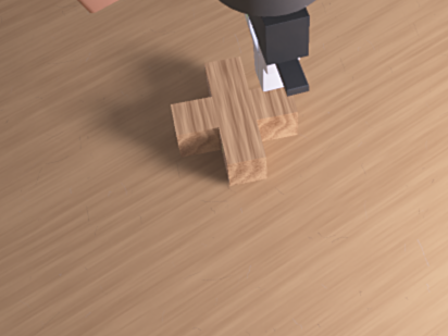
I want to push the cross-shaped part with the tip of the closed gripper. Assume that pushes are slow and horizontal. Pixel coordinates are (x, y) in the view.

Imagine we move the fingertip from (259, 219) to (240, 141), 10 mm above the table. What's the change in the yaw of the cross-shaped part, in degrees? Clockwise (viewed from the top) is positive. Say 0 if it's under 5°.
0
